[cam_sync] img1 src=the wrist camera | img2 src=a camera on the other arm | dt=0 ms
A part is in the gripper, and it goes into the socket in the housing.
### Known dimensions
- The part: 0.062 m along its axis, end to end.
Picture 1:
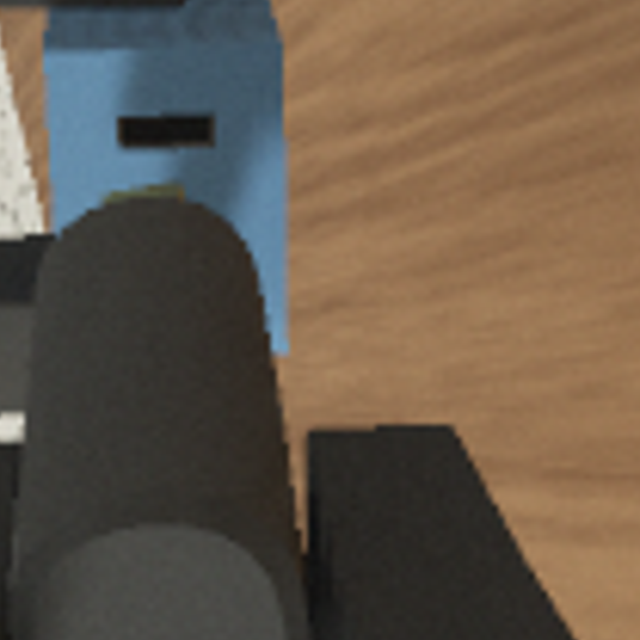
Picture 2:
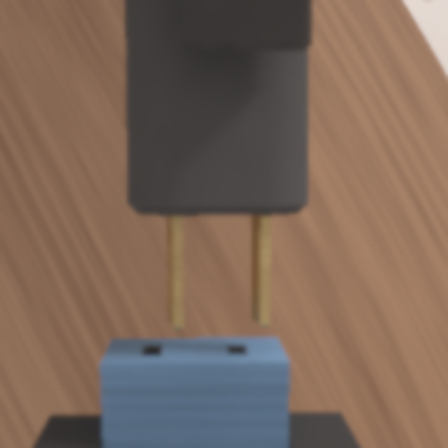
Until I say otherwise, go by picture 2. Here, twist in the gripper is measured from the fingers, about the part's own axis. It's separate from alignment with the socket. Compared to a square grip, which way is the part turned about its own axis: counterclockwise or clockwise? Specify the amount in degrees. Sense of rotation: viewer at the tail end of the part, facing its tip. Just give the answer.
8.2° counterclockwise
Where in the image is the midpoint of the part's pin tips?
(218,324)
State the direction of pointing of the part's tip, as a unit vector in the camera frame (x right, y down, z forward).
[0.01, 0.96, 0.27]
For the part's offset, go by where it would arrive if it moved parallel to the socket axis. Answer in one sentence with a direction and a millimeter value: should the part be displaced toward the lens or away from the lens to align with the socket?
It should be displaced 1.1 mm away from the lens.
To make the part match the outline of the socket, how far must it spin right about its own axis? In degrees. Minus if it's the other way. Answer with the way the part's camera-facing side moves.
-8.2
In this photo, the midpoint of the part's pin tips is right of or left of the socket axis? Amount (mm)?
3.6 mm right
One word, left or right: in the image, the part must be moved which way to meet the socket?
left
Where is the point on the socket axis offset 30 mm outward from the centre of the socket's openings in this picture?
(191,148)
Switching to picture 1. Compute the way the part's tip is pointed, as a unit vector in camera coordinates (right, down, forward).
[0.01, -0.44, 0.90]
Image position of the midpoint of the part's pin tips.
(158,267)
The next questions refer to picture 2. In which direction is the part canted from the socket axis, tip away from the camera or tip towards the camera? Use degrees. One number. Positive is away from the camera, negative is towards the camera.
+0.9
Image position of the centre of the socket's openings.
(194,349)
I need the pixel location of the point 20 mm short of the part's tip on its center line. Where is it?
(218,189)
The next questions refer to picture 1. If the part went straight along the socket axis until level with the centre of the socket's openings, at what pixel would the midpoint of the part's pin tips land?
(156,248)
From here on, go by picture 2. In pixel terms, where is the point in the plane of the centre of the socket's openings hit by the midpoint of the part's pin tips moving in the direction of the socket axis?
(218,351)
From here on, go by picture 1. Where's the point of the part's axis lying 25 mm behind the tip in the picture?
(163,407)
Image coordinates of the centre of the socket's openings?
(169,207)
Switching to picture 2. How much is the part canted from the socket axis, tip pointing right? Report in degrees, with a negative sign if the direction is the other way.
-0.6
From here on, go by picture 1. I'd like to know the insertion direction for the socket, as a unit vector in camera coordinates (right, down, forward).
[-0.01, -0.43, 0.90]
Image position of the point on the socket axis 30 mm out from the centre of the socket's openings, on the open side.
(184,363)
